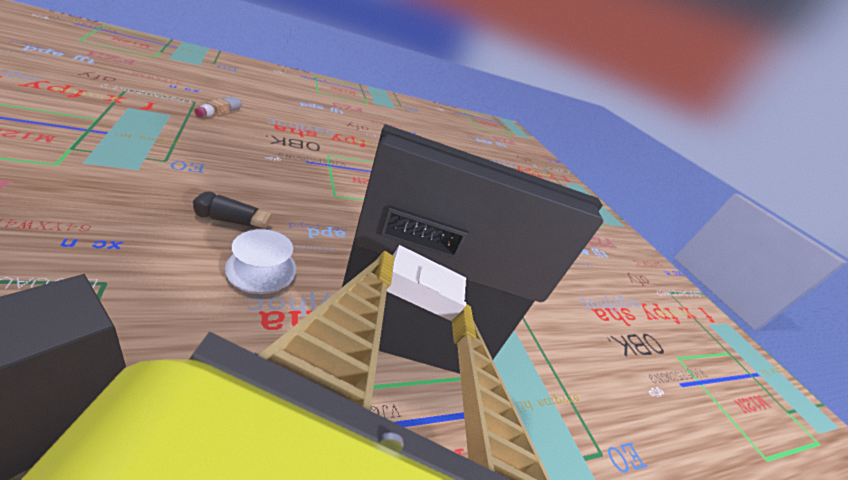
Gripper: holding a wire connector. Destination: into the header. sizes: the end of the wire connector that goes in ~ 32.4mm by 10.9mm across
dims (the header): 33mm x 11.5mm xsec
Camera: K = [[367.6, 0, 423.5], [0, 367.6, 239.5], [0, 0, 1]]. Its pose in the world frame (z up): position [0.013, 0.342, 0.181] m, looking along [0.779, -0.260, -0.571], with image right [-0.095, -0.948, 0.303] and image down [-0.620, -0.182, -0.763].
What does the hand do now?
Swing the wire connector's tail end 2° to the right and 4° toward the viewer, pivoting on its leading end. Turn it 10° anticlockwise, as seen from its tail end. Shift the wire connector 4.0 mm to the left and 10.1 mm toward the viewer. Then guide it straight in.

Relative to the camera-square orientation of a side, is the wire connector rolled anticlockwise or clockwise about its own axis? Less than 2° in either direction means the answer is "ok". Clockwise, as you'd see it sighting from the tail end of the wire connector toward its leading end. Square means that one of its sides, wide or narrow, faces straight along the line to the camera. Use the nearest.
Clockwise

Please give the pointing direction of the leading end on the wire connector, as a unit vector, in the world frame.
[0.97, -0.22, 0.07]

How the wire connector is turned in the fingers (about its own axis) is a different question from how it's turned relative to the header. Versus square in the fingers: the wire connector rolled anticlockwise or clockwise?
Anticlockwise

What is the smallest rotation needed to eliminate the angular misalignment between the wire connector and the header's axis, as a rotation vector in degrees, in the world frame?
[1, 4, 1]

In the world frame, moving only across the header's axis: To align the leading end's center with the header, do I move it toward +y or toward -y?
+y
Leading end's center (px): (427, 269)
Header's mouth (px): (423, 234)
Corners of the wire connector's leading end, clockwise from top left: (399, 244), (465, 277), (453, 291), (389, 260)
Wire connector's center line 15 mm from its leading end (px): (422, 294)
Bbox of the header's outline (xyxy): [384, 212, 463, 255]
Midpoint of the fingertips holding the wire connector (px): (423, 285)
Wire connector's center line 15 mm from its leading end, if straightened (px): (424, 292)
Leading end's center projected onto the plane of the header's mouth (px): (429, 253)
